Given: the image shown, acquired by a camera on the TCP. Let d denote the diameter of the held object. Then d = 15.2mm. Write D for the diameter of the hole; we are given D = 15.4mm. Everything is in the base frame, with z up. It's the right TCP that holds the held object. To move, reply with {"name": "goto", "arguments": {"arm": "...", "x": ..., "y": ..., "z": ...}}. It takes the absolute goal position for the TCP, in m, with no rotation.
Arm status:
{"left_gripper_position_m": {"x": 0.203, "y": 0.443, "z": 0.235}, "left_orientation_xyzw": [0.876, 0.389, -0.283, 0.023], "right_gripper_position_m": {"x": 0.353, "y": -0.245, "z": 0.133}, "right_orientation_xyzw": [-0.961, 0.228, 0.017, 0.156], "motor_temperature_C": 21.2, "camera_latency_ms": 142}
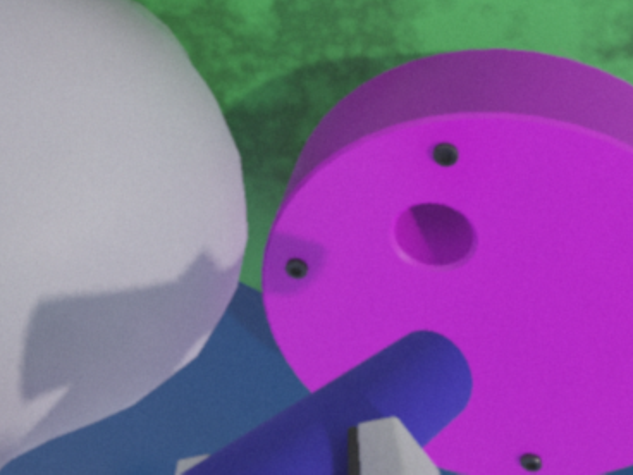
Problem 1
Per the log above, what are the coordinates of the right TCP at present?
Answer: {"x": 0.353, "y": -0.245, "z": 0.133}

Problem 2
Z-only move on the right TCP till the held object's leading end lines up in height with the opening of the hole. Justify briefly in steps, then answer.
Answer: Now at {"x": 0.353, "y": -0.245, "z": 0.133}
Move by {"x": 0.000, "y": 0.000, "z": -0.028}
x: 0.353 + 0.000 = 0.353
y: -0.245 + 0.000 = -0.245
z: 0.133 - 0.028 = 0.105
Answer: {"name": "goto", "arguments": {"arm": "right", "x": 0.353, "y": -0.245, "z": 0.105}}
